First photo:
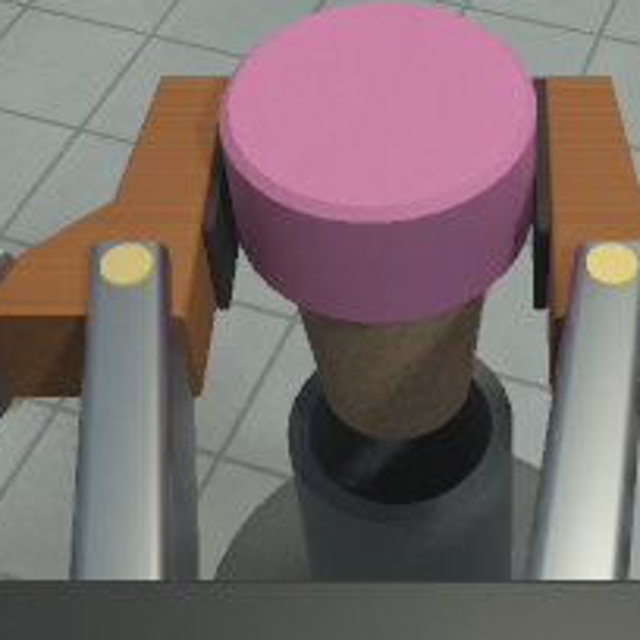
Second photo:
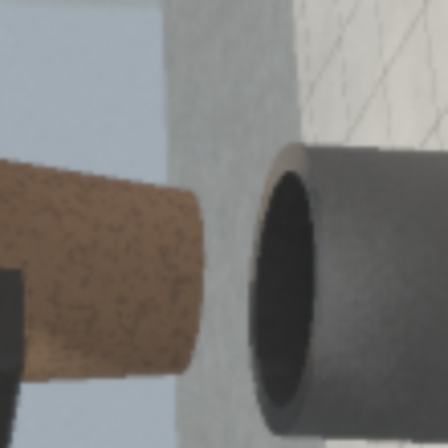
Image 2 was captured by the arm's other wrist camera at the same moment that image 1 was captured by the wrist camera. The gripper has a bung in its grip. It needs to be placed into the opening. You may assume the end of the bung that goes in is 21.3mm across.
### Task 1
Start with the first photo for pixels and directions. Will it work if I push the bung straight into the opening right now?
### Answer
Yes. It's lined up and straight, so slide it straight in.
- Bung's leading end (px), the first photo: (397, 377)
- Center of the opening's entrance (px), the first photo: (400, 424)
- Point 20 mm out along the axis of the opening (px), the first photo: (391, 318)
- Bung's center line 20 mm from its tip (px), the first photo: (389, 262)
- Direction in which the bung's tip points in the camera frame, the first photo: [0.00, 0.70, 0.72]
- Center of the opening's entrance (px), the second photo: (282, 289)
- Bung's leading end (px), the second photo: (184, 282)
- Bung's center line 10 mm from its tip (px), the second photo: (76, 276)
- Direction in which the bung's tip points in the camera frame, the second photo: [1.00, 0.06, 0.06]
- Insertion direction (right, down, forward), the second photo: [1.00, 0.05, 0.05]
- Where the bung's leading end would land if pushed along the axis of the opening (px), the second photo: (282, 287)
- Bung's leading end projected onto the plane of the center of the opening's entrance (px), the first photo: (401, 423)
